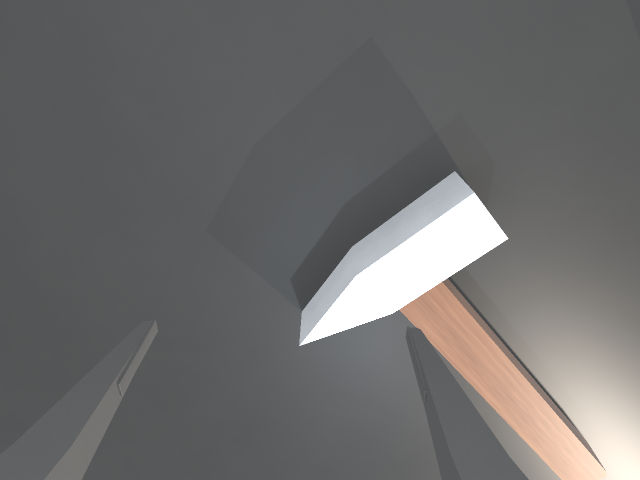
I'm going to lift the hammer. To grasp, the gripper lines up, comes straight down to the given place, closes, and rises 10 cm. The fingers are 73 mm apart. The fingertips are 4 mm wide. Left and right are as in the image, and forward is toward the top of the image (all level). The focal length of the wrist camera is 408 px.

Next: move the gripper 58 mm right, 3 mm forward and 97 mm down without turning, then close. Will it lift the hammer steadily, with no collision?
No.
